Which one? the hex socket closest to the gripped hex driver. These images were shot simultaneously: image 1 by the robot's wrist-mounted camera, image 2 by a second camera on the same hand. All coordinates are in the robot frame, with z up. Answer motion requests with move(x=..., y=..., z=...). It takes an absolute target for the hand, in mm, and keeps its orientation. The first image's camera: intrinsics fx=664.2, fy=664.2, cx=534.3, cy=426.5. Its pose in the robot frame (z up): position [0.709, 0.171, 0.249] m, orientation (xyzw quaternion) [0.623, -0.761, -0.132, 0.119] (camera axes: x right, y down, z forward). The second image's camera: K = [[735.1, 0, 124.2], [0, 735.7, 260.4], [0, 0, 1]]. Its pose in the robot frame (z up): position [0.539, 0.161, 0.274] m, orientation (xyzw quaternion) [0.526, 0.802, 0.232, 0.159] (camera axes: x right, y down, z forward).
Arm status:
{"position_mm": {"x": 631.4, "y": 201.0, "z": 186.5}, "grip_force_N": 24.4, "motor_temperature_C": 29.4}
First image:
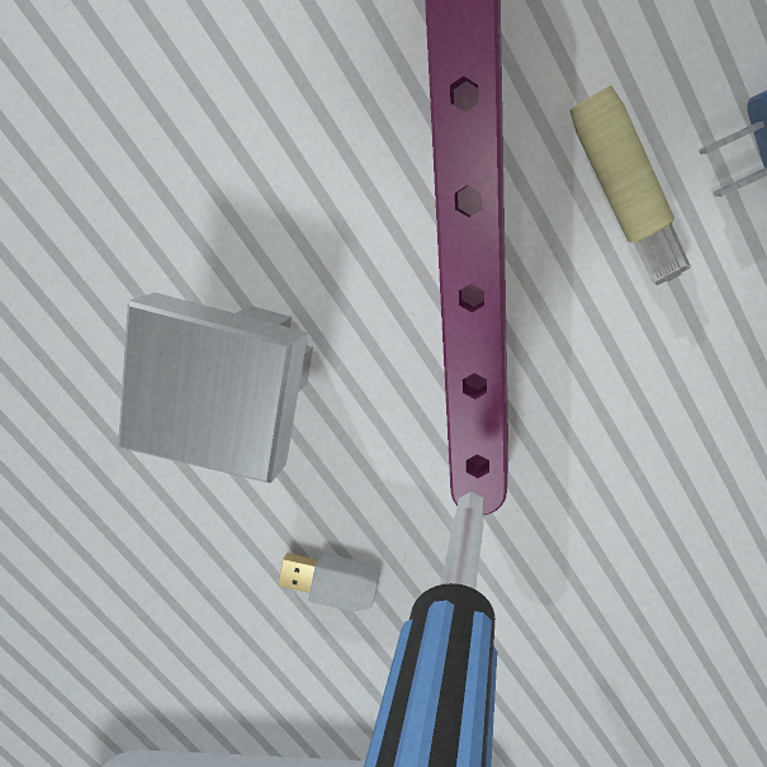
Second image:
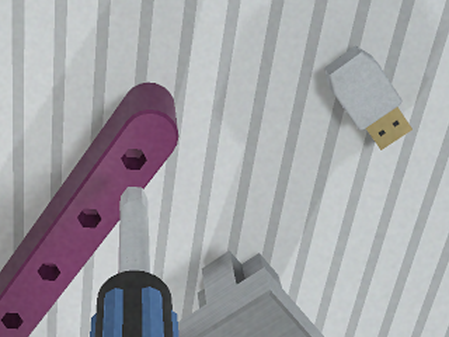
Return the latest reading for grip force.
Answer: 24.4 N

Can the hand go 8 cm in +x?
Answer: move(x=711.4, y=201.0, z=186.5)
